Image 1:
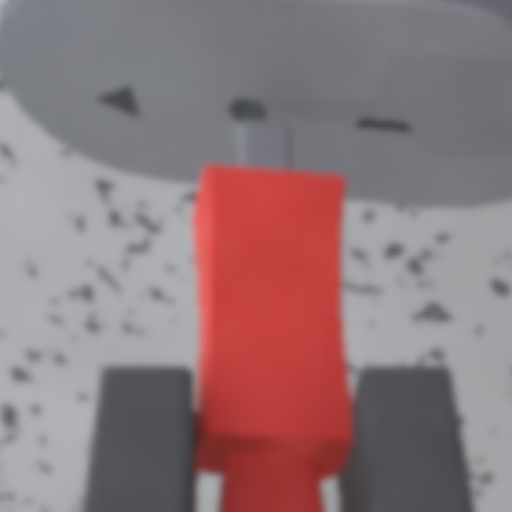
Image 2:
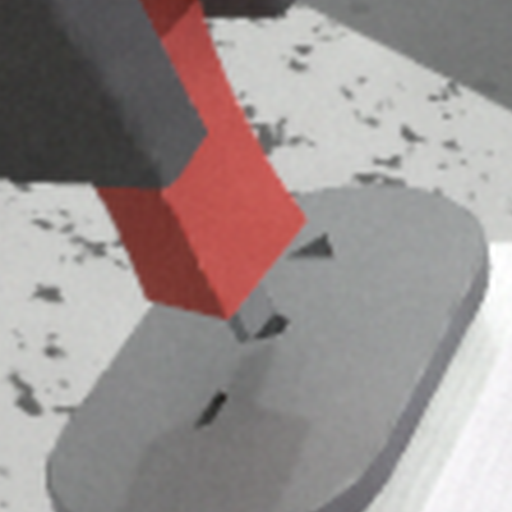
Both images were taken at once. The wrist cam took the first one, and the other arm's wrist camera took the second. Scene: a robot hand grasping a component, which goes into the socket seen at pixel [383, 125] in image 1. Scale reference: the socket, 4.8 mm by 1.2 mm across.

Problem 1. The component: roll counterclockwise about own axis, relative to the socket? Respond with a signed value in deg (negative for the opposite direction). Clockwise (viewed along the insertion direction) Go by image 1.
-18
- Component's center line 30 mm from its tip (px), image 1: [271, 470]
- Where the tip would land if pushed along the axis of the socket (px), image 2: [263, 338]
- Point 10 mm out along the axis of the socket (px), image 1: [361, 226]
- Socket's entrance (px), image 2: [212, 409]
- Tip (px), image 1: [265, 124]

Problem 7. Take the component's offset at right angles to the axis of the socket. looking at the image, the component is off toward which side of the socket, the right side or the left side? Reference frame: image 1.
the left side

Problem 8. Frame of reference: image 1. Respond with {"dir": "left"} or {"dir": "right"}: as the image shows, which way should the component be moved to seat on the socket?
{"dir": "right"}

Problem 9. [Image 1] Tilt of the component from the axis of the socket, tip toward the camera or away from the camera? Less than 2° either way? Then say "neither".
neither
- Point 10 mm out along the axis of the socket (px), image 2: [180, 298]

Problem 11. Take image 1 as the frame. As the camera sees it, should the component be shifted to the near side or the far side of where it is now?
the near side

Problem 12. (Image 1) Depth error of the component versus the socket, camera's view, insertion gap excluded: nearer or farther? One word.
farther

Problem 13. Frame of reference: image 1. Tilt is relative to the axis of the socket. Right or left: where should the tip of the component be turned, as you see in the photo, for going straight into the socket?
right

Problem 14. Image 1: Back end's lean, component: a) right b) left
a
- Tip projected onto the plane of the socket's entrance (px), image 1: [268, 111]
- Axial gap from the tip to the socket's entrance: 0.1 cm
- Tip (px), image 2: [259, 323]
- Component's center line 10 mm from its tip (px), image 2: [211, 232]
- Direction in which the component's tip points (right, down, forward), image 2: [0.44, 0.70, 0.56]

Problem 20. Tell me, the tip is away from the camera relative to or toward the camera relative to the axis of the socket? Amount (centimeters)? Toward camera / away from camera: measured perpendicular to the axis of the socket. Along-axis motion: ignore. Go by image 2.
Away, 0.8 cm
